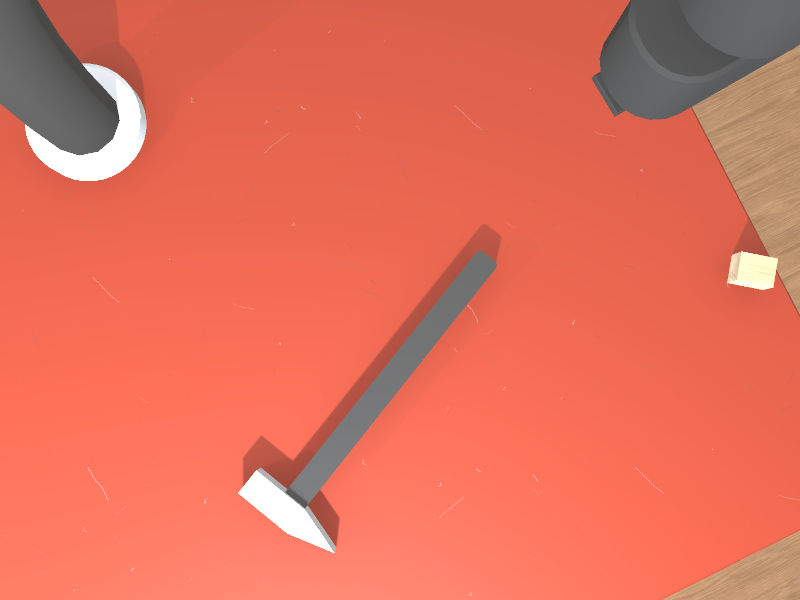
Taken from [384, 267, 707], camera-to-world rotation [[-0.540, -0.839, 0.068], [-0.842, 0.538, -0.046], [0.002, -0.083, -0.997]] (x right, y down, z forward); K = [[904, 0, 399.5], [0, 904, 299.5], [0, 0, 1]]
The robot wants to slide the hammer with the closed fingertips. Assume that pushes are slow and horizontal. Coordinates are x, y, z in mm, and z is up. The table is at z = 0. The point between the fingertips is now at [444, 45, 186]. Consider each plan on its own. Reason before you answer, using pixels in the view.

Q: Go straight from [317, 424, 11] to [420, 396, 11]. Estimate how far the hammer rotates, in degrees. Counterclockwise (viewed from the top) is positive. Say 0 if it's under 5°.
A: Center of mass: [301, 487]
Path: [270, 562] to [231, 426]
Looking along the push, its line passes 38 mm left of the center of mass.
Pushing on the left turns it clockwise.
Answer: -20

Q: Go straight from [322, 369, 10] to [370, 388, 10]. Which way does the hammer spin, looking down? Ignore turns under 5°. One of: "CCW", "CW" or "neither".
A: Center of mass: [301, 487]
Path: [329, 516] to [274, 476]
Looking along the push, its line passes 5 mm left of the center of mass.
Pushing on the left turns it clockwise.
Answer: CW

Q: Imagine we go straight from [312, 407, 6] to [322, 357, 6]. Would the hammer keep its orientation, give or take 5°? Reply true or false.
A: Center of mass: [301, 487]
Path: [294, 554] to [342, 507]
Looking along the push, its line passes 33 mm right of the center of mass.
Pushing on the right turns it counterclockwise.
Answer: false

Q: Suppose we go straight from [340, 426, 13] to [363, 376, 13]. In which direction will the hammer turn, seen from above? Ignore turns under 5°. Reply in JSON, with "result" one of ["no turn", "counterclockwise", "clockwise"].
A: Center of mass: [301, 487]
Path: [252, 537] to [291, 476]
Looking along the push, its line passes 10 mm left of the center of mass.
Pushing on the left turns it clockwise.
Answer: {"result": "clockwise"}

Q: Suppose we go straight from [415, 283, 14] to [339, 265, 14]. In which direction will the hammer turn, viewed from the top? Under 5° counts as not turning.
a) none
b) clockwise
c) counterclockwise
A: Center of mass: [301, 487]
Path: [359, 352] to [432, 422]
Looking along the push, its line passes 104 mm left of the center of mass.
Pushing on the left turns it clockwise.
Answer: b
